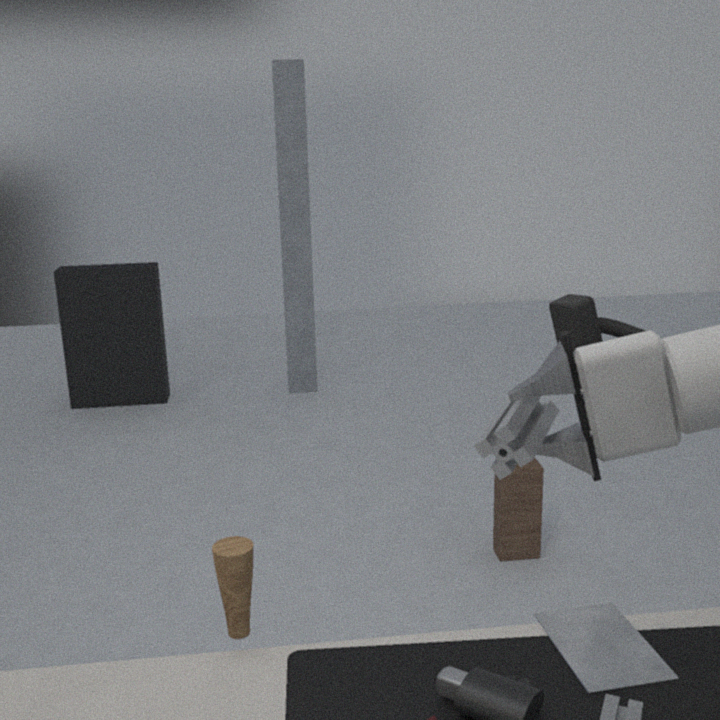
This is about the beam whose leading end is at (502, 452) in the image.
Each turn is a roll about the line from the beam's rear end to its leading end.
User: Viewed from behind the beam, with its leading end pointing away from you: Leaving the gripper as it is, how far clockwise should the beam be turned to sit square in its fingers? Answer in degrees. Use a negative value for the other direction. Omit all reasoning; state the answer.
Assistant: -27

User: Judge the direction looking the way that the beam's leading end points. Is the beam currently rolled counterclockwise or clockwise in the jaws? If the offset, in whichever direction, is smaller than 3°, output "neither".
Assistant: Clockwise

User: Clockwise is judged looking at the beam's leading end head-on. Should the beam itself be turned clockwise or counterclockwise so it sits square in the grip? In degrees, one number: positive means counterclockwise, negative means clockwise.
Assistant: -27

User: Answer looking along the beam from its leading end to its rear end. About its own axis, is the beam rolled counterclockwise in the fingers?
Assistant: Yes
